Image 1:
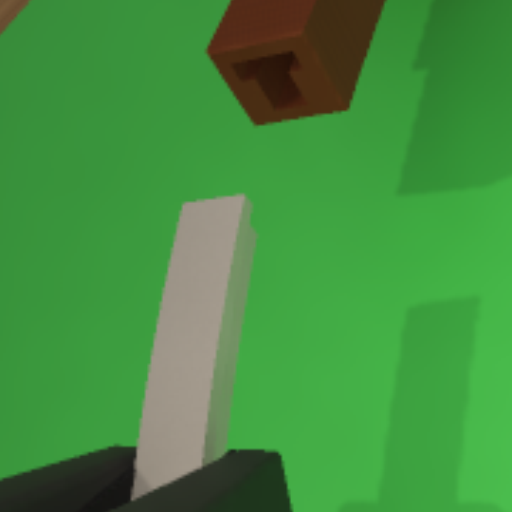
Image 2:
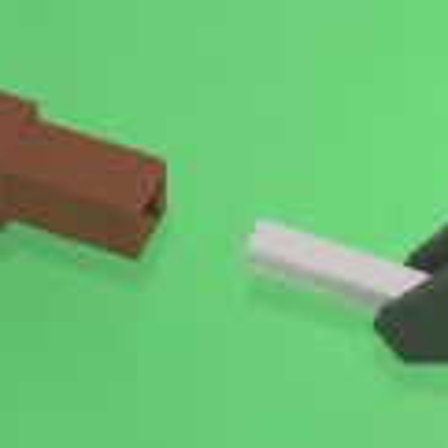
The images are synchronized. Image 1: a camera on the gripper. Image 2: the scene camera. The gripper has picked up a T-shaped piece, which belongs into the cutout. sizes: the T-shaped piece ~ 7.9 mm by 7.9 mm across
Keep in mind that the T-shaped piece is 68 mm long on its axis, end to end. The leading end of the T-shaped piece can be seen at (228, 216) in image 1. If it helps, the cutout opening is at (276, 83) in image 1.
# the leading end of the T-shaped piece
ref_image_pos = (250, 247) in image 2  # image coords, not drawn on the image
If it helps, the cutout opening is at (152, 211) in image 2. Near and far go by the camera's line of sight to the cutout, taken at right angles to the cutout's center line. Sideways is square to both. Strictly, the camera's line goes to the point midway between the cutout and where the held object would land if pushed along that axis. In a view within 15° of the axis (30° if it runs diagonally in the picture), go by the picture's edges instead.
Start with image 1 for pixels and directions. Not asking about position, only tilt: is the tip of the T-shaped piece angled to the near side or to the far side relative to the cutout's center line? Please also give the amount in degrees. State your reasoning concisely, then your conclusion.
If it were straight, the T-shaped piece would be seen about 57° from end-on
It's seen about 59° from end-on
Its tail end leans 59 - 57 = 2° to the far side, so its tip points to the near side
Answer: 2° to the near side
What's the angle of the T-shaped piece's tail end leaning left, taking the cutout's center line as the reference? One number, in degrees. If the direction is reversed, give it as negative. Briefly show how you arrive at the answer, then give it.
Tip at (228, 216)
20 mm back along its center line: (199, 386)
If it were straight, that would be at (180, 379)
The difference has a component of 19.8 px right
At about 9.56 px/mm, that's 19.8 / 9.56 = 2.1 mm
Its tail end leans asin(2.1 / 20) = 6° that way, so its tip points left
Answer: -6
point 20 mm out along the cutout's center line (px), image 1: (228, 214)
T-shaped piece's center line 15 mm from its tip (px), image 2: (327, 273)
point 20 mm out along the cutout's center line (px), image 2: (253, 243)
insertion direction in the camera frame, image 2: [-0.92, -0.32, 0.23]
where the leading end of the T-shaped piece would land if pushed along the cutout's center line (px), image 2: (151, 215)
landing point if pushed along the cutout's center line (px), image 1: (275, 87)
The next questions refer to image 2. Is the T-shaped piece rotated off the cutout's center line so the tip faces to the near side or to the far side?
near side
